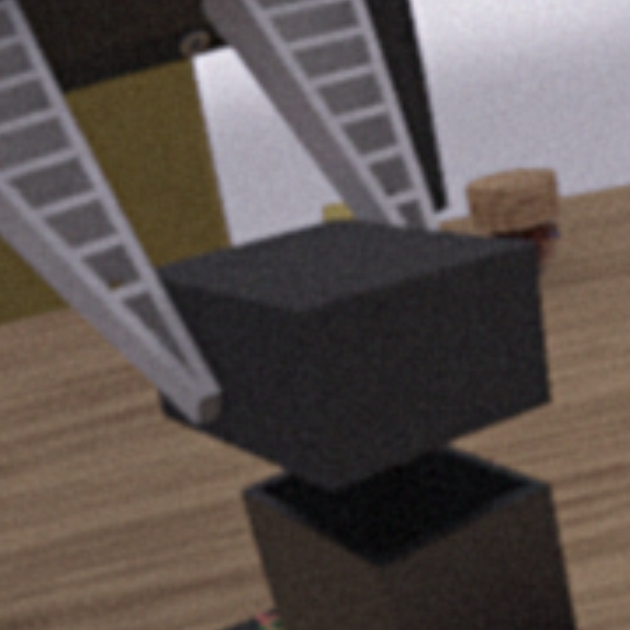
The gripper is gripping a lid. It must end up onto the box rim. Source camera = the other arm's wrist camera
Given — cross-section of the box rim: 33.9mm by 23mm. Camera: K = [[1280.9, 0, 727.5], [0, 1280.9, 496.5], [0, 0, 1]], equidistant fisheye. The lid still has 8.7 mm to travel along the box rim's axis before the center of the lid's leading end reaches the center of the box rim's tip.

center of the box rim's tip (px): x=385, y=486
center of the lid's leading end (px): x=345, y=411
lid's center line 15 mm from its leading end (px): x=326, y=286
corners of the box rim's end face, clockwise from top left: x=239, y=489, x=391, y=422, x=551, y=483, x=380, y=569
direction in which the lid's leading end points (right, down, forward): [0.05, 0.91, 0.40]
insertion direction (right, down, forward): [0.10, 0.89, 0.45]
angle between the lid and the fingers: 49°
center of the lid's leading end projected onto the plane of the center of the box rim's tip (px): x=361, y=478
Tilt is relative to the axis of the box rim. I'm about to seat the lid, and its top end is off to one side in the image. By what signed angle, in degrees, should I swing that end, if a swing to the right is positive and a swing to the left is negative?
-4°
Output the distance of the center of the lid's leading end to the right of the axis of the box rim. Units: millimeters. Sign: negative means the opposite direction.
-2.6
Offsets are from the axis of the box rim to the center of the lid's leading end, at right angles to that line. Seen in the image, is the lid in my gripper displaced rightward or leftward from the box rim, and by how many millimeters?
Leftward, 2.6 mm
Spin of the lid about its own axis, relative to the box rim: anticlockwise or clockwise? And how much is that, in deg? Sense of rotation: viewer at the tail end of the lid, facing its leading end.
anticlockwise, 3°
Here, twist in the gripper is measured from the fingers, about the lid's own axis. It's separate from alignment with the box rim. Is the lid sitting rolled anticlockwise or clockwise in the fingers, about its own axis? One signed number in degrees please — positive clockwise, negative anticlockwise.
-5
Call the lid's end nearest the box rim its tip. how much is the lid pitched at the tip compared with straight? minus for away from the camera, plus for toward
+2°
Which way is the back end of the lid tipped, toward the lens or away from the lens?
Away from the lens
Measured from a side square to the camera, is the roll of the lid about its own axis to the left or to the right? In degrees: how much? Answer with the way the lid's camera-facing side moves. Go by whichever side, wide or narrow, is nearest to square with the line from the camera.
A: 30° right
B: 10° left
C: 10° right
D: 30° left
A
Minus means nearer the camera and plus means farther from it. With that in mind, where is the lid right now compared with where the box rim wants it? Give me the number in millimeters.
+4.2 mm
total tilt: 4°
